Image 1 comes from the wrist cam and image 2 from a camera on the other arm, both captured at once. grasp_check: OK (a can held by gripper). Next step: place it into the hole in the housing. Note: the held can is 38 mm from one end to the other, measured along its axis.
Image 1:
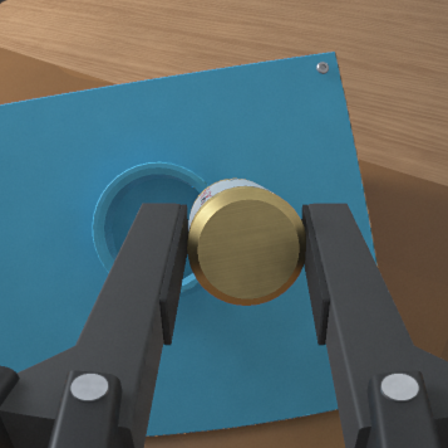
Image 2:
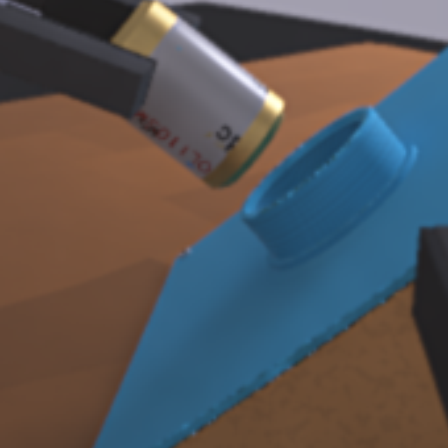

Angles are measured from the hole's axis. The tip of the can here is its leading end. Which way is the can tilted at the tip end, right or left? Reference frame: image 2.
Right
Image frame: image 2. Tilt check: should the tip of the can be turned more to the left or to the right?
left
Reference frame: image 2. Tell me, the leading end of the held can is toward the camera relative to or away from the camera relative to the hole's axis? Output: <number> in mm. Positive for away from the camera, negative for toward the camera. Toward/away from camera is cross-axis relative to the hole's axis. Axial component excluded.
-21.4
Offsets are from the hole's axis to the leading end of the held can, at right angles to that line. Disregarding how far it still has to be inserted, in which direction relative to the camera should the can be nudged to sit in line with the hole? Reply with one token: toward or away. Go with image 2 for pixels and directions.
away
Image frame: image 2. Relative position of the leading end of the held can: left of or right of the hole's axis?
left
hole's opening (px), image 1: (157, 229)
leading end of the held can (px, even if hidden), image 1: (234, 222)
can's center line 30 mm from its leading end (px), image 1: (245, 243)
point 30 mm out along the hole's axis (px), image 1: (136, 225)
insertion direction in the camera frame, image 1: [0.00, 0.24, 0.97]
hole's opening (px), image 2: (304, 161)
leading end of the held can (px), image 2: (254, 150)
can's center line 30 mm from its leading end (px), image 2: (141, 61)
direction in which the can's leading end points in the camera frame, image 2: [0.78, 0.62, 0.05]
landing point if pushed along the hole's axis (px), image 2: (292, 195)
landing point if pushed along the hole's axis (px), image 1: (235, 224)
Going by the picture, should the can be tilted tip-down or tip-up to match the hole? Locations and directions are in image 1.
tip-down
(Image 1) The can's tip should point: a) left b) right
b
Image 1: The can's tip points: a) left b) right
a
